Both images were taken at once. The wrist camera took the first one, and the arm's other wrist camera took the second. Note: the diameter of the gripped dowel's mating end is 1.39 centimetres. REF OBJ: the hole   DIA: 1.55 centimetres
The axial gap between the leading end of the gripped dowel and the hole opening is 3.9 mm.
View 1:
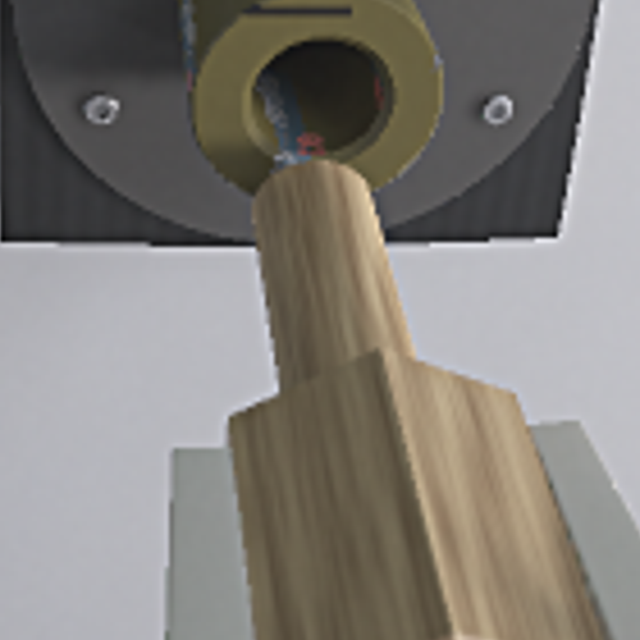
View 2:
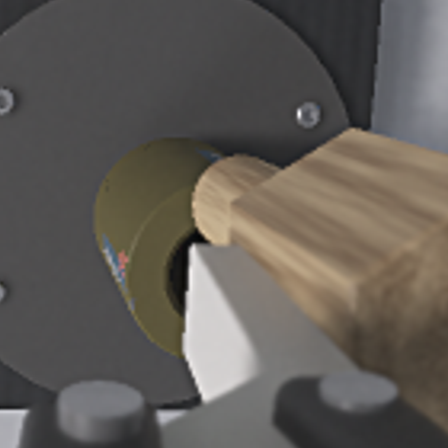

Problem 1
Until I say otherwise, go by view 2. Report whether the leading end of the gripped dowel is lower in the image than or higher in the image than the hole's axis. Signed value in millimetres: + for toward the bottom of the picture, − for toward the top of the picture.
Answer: -12.0
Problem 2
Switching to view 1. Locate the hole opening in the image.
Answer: (318, 103)
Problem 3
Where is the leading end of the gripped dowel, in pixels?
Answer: (311, 208)
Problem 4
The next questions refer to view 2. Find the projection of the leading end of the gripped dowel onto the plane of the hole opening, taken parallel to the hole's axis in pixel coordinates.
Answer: (231, 196)
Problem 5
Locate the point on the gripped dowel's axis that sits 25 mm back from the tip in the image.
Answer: (296, 239)
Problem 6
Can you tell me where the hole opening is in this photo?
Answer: (220, 273)
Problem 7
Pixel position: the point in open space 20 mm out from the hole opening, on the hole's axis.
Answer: (259, 320)
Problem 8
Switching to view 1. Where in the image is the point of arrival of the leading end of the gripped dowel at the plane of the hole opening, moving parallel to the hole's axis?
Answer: (307, 190)
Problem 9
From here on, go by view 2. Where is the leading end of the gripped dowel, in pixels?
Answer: (238, 203)
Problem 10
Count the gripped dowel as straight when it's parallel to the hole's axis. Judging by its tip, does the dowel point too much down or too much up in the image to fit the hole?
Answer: down
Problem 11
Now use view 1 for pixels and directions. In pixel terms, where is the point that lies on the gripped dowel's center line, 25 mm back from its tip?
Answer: (343, 353)
